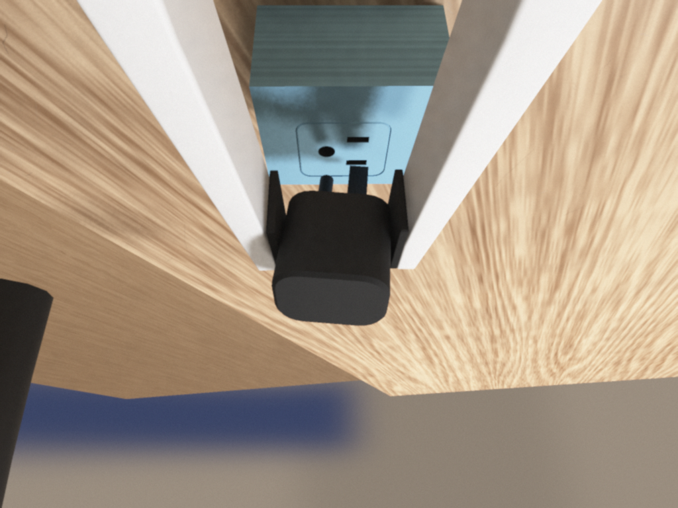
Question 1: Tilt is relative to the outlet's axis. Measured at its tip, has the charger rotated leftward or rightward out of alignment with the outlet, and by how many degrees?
Rightward, 5°
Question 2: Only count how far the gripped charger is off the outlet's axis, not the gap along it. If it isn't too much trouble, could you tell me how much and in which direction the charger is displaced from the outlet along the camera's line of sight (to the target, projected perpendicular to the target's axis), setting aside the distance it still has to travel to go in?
2 mm away from the camera
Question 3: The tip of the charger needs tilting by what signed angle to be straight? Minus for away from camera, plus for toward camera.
+13°
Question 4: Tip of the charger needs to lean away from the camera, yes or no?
No
